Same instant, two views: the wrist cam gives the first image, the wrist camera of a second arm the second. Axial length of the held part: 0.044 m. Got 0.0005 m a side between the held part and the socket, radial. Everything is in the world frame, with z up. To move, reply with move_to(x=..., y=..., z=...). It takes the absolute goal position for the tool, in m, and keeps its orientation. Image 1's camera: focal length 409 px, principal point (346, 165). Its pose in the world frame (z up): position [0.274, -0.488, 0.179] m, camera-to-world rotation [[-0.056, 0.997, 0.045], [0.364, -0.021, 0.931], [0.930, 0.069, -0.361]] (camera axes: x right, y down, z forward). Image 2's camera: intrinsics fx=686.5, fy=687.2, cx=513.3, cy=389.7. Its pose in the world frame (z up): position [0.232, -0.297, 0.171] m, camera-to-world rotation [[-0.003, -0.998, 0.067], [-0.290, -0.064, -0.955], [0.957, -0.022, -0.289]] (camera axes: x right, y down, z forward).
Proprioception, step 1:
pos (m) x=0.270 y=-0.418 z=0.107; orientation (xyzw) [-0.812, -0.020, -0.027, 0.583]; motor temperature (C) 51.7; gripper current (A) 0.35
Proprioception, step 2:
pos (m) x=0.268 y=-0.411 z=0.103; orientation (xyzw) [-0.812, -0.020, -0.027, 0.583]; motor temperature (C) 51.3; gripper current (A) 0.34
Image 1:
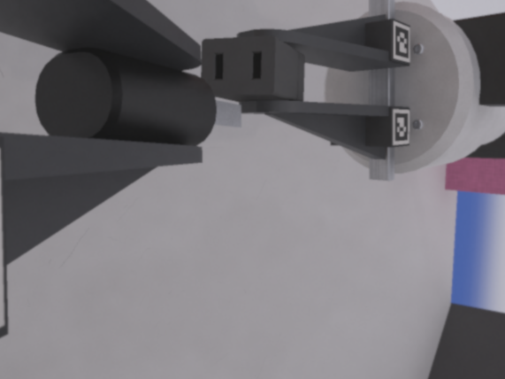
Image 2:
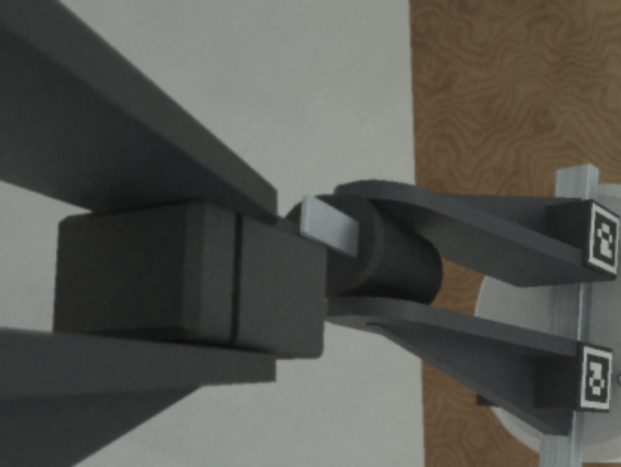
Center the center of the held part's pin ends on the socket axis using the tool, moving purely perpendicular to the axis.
move_to(x=0.252, y=-0.411, z=0.105)
